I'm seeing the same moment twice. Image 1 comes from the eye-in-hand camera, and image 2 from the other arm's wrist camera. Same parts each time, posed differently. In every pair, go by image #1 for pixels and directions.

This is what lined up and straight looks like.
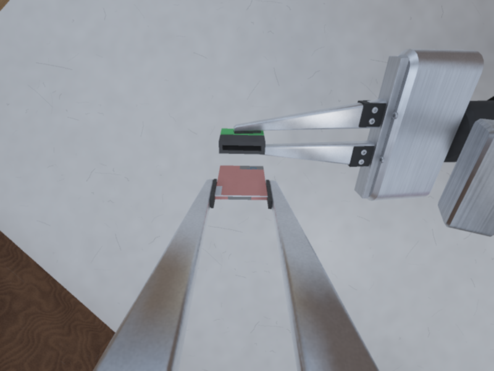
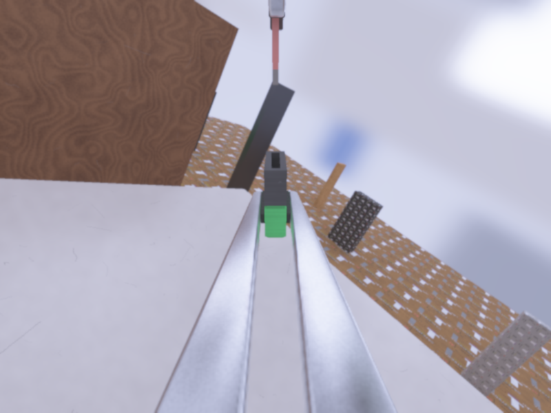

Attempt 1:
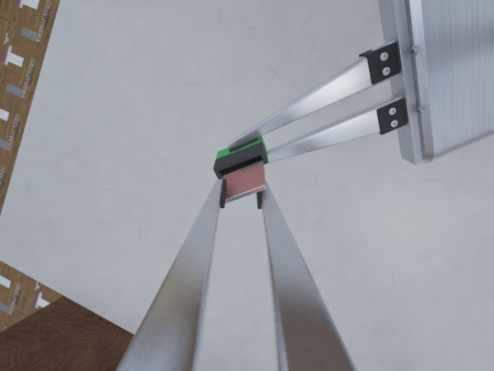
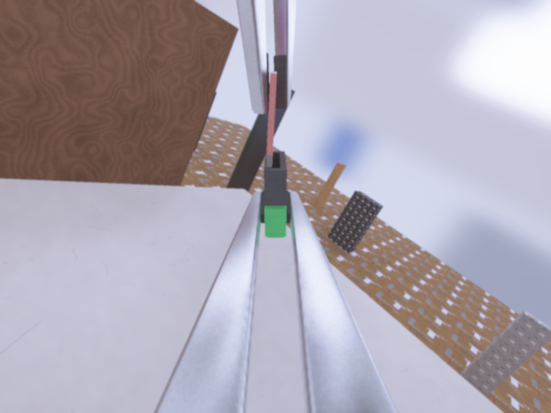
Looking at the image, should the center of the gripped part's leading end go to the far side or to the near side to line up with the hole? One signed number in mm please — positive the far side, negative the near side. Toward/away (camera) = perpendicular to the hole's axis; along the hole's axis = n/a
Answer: -2.0
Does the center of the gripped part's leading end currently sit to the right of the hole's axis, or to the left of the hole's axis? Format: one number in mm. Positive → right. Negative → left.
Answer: +1.7
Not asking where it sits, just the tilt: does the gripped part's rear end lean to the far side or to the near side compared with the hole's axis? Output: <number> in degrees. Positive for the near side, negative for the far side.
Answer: +3
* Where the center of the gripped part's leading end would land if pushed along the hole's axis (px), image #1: [243, 169]
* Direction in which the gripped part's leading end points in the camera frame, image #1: [0.03, -0.43, 0.90]

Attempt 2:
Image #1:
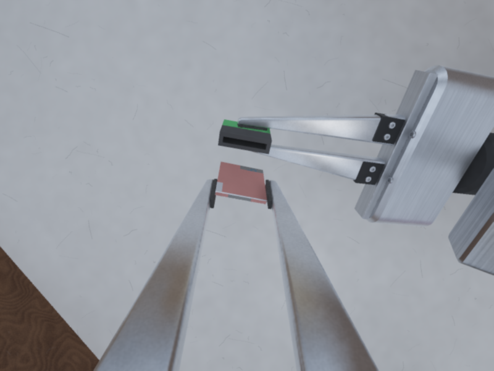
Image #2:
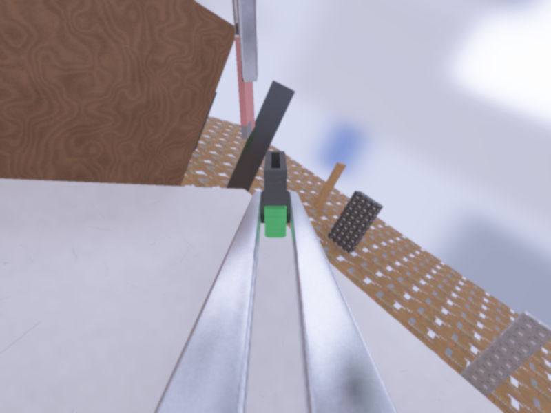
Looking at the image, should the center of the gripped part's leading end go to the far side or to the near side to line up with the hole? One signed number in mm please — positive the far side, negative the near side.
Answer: -10.3
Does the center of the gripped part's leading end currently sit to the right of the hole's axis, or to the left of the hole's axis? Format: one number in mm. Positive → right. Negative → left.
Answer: -0.6
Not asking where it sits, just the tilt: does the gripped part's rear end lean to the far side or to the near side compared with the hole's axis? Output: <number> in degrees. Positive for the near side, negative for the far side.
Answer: -1
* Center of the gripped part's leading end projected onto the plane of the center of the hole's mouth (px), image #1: [242, 159]
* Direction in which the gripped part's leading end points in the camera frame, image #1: [-0.01, -0.50, 0.87]

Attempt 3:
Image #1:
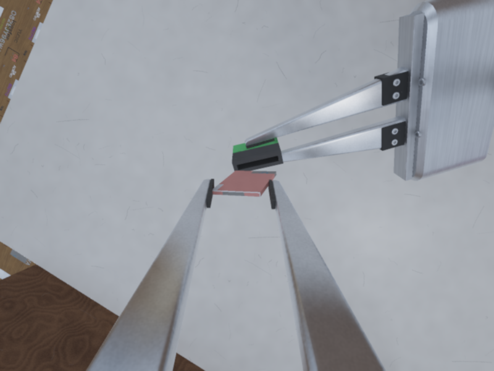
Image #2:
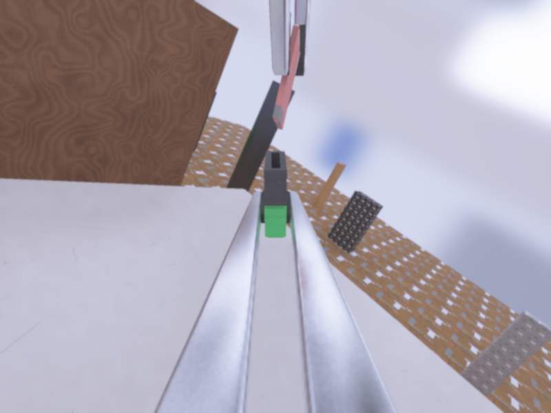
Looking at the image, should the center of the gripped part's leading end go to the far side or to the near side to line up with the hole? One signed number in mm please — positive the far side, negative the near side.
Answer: +0.8
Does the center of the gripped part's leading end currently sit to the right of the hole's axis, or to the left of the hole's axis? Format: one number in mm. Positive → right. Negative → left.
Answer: -1.8
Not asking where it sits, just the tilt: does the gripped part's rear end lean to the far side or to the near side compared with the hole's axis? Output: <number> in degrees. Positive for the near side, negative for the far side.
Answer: +11
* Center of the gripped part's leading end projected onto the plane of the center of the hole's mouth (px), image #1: [254, 162]
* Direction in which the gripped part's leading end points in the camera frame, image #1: [0.32, -0.34, 0.88]

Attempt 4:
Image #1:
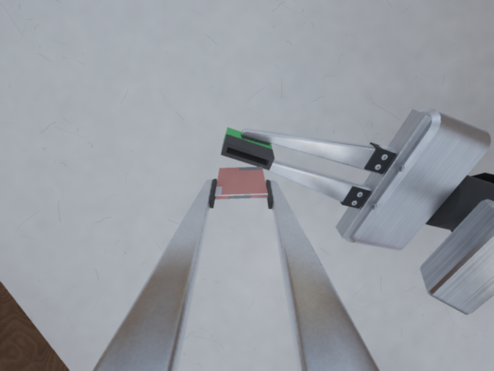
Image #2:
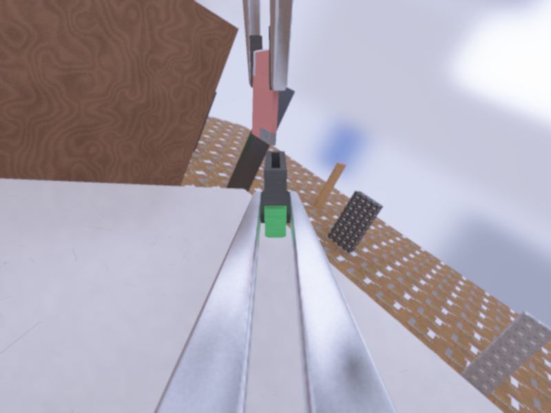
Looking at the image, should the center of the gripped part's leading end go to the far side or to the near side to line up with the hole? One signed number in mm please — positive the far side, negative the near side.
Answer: -4.0
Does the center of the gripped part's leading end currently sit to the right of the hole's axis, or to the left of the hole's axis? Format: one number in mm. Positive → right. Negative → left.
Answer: -3.9
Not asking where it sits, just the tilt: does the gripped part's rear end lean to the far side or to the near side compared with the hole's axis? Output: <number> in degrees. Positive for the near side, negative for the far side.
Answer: +3
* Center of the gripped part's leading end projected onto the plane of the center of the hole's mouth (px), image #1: [241, 162]
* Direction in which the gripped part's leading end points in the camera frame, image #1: [-0.03, -0.45, 0.89]
